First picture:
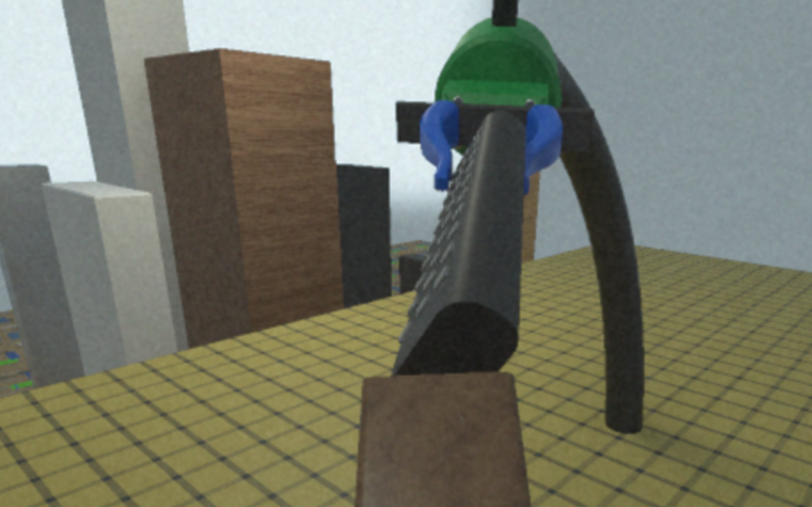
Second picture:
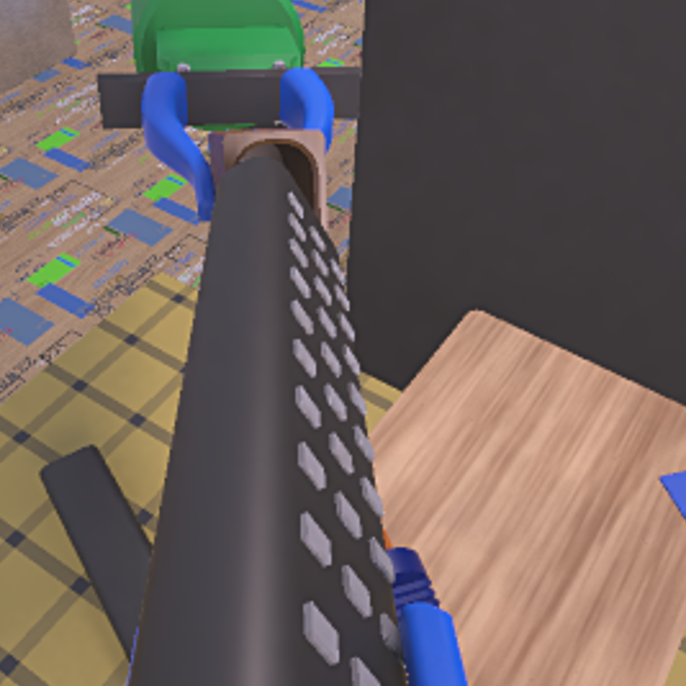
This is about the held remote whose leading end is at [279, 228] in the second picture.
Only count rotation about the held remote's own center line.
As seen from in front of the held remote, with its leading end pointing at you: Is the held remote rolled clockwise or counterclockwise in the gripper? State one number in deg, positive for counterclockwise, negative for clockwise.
-29
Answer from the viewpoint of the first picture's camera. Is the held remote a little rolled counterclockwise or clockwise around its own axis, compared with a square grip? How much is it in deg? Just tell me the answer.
29° clockwise
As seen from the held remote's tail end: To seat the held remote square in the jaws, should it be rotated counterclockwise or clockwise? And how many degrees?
29° clockwise
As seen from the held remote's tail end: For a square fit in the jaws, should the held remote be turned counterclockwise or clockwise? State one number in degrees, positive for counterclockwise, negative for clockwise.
-29
